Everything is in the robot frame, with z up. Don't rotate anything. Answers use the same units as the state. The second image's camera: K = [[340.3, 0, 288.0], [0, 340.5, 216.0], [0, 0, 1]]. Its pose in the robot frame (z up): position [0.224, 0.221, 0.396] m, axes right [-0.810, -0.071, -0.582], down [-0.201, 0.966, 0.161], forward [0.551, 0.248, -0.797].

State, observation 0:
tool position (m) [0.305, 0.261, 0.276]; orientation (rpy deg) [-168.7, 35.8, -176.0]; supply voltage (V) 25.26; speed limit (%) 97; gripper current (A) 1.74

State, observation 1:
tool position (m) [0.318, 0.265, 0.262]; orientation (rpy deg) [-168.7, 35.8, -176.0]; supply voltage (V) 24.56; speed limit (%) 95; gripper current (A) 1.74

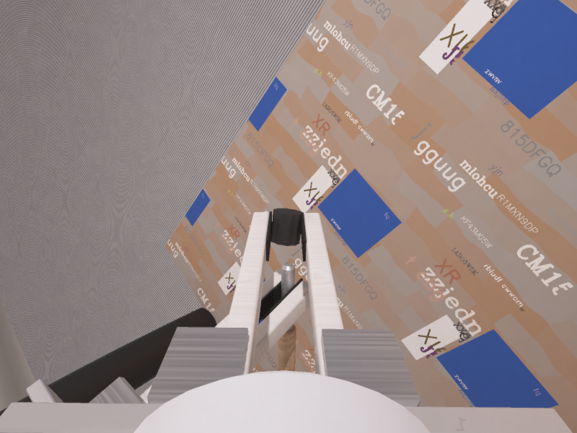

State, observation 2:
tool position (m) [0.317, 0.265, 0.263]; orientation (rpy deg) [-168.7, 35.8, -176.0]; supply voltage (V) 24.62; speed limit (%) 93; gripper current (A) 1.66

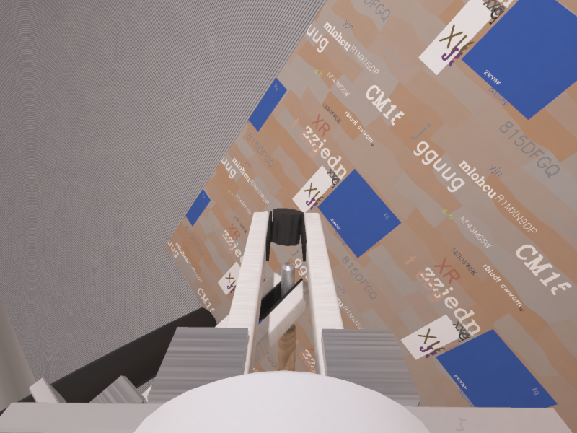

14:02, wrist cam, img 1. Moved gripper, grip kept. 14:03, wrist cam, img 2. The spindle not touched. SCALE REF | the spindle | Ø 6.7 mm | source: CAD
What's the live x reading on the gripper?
0.317 m
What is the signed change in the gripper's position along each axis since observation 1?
[-0.001, 0.000, 0.001]
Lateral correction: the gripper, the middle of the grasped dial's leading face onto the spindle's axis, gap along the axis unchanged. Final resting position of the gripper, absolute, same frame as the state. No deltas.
[0.315, 0.265, 0.262]
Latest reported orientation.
[-168.7, 35.8, -176.0]
